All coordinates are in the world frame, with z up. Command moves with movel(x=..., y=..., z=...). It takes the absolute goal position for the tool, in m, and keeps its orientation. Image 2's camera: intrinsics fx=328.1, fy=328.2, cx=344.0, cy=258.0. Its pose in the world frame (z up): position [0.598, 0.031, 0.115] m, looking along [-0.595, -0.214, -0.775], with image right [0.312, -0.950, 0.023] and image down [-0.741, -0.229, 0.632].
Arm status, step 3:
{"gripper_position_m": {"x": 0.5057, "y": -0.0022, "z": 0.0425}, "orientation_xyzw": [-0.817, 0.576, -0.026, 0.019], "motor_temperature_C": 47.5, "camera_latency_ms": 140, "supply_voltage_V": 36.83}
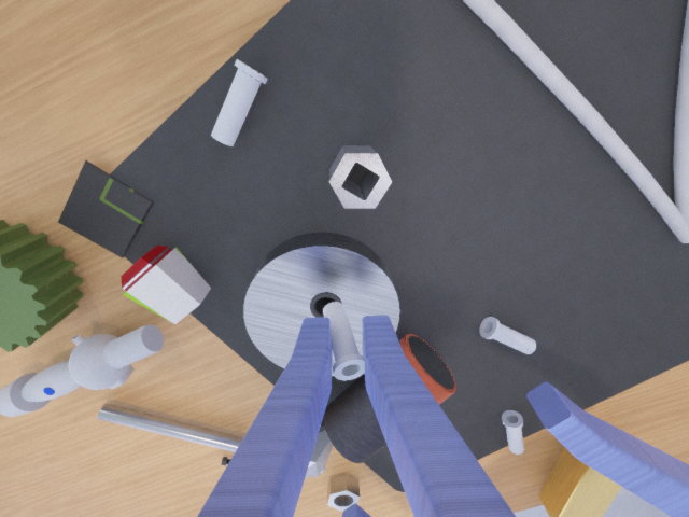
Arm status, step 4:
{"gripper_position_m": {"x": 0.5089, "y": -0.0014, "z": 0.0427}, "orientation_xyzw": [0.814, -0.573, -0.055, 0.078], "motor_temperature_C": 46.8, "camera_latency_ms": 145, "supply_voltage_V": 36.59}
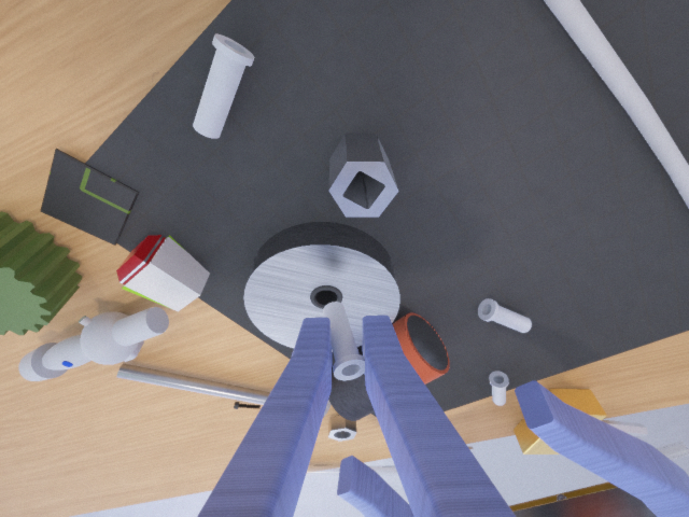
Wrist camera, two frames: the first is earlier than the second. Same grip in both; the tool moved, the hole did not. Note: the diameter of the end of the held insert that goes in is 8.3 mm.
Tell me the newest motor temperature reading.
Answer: 46.8 C
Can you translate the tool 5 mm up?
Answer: movel(x=0.5089, y=-0.0014, z=0.0477)
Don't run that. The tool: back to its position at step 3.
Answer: movel(x=0.5057, y=-0.0022, z=0.0425)
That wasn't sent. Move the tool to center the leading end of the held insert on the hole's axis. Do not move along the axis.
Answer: movel(x=0.5009, y=-0.0006, z=0.0427)
